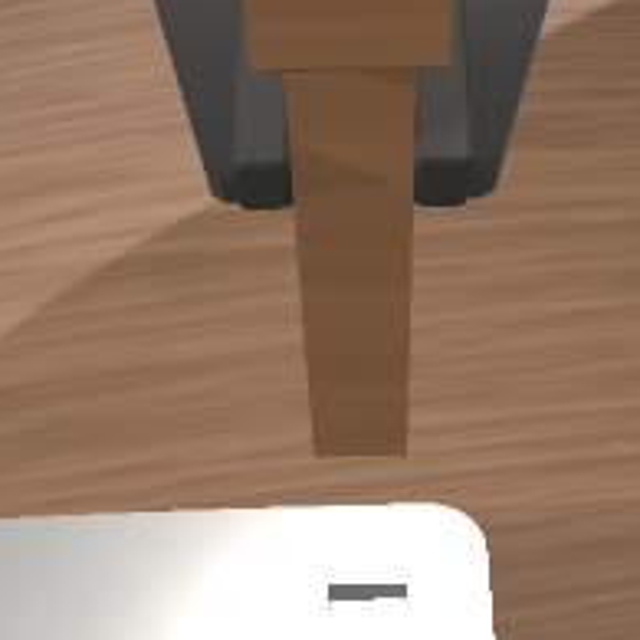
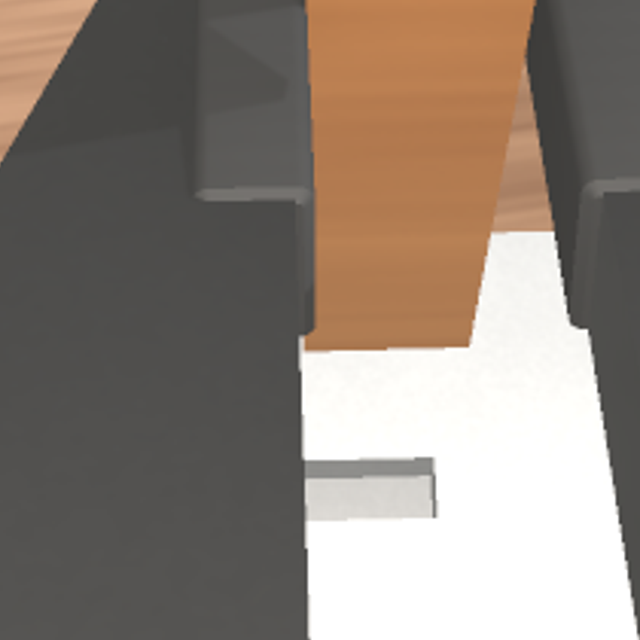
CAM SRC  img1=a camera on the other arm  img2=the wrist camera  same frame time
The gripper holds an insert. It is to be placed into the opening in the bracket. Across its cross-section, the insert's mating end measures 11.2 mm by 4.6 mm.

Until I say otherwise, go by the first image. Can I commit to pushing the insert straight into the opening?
Yes. It's lined up and straight, so push it straight in.
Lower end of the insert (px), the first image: (360, 441)
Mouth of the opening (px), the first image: (367, 598)
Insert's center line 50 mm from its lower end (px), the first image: (351, 103)
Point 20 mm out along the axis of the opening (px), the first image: (364, 523)
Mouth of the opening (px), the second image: (365, 489)
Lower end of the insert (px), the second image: (384, 317)
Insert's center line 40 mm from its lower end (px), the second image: (412, 24)
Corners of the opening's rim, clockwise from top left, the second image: (293, 461), (434, 457), (437, 517), (295, 521)
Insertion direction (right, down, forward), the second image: [-0.02, 0.49, 0.87]
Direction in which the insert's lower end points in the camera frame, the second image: [-0.02, 0.49, 0.87]
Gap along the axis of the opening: 37.9 mm
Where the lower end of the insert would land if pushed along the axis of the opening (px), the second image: (366, 490)
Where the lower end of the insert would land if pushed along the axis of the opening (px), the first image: (366, 597)
